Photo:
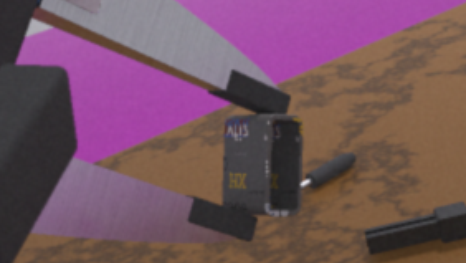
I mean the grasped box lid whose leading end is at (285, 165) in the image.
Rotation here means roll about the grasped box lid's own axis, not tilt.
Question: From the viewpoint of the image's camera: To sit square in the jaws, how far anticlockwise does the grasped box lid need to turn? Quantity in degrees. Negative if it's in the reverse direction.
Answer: -15.7
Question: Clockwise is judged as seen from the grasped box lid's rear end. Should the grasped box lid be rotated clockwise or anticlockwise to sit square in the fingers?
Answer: Anticlockwise
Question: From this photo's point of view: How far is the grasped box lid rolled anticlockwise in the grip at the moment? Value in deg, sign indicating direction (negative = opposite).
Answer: 15.7
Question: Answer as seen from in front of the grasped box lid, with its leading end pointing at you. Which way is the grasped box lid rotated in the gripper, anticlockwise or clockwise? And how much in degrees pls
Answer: Anticlockwise, 15.7°
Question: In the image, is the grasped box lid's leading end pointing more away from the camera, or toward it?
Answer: Toward
